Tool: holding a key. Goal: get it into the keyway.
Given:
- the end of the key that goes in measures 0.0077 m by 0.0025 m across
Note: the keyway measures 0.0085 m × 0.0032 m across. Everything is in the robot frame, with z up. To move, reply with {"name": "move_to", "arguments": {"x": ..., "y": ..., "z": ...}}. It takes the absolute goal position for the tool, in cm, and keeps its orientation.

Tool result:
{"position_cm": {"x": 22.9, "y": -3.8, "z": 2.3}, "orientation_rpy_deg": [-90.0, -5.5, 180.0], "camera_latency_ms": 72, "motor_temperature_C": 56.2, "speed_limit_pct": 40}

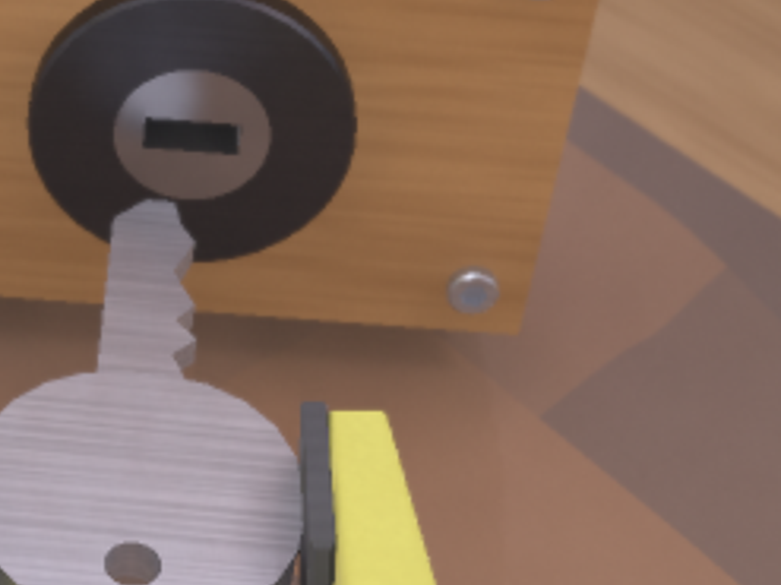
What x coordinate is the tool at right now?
22.9 cm

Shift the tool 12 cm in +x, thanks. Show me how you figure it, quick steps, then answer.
Now at {"x": 22.9, "y": -3.8, "z": 2.3}
Move by {"x": 12.0, "y": 0.0, "z": 0.0}
x: 22.9 + 12.0 = 34.9
y: -3.8 + 0.0 = -3.8
z: 2.3 + 0.0 = 2.3
Final answer: {"name": "move_to", "arguments": {"x": 34.9, "y": -3.8, "z": 2.3}}
